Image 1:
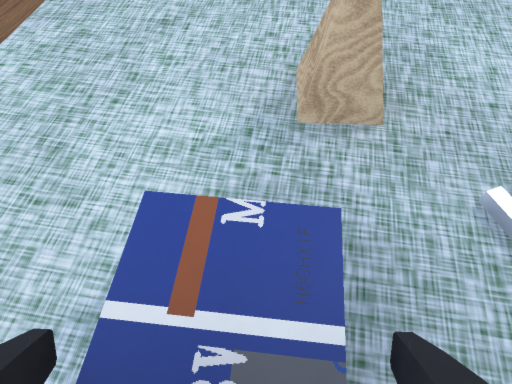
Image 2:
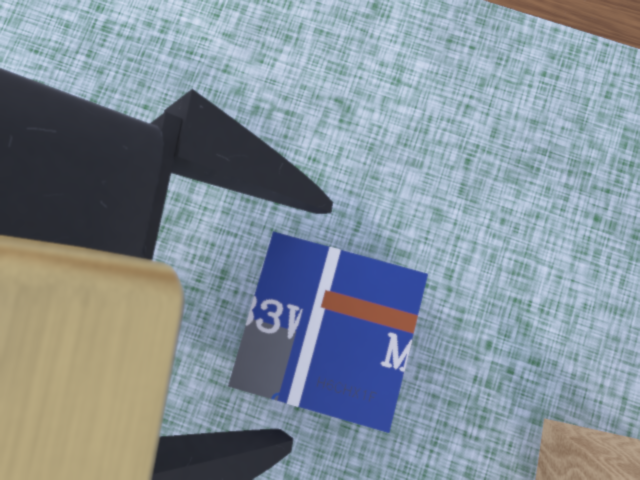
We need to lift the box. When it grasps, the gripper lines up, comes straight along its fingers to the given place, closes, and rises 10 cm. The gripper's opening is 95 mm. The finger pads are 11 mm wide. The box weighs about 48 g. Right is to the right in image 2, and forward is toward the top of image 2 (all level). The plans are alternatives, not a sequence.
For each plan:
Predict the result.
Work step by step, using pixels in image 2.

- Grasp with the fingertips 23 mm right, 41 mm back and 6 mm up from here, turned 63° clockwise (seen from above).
Open fingertips: [249, 460] and [472, 387]
Their height above the table: 40 mm
Way in: clear.
The fingers overlap it by 13 mm from their tips.
They meet a corner or a slope.
That's too steep for friction to hold.
Answer: It slips out of the fingers as they lift.

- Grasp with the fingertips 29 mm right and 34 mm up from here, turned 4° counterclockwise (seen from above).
Open fingertips: [375, 473] and [396, 194]
Their height above the table: 67 mm
Way in: clear.
Between the pads: nothing. They close 25 mm to the side of it.
Answer: The fingers miss it, and close on air.

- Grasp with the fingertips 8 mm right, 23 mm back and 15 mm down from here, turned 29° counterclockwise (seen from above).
Open fingertips: [291, 270] and [359, 469]
Their height above the table: 19 mm
Way in: a finger hits the box at [262, 278].
Answer: A finger hits the box on the way in.

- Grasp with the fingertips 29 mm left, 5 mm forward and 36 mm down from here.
Open fingertips: [237, 395] and [270, 216]
Their height above the table: -3 mm
Way in: a finger hits the table at [250, 203].
Answer: A finger hits the table on the way in.

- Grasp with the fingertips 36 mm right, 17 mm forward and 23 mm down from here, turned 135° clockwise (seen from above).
Open fingertips: [324, 204] and [437, 360]
Their height above the table: 10 mm
Way in: clear.
The fingers overlap it by 20 mm from their tips.
They meet a corner or a slope.
That's too steep for friction to hold.
Answer: It slips out as the fingers close.

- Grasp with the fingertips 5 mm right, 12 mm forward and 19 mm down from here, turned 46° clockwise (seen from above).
Open fingertips: [235, 348] and [397, 237]
Their height above the table: 15 mm
Way in: clear.
The fingers overlap it by 43 mm from their tips.
They meet a corner or a slope.
That's too steep for friction to hold.
Answer: It slips out as the fingers close.
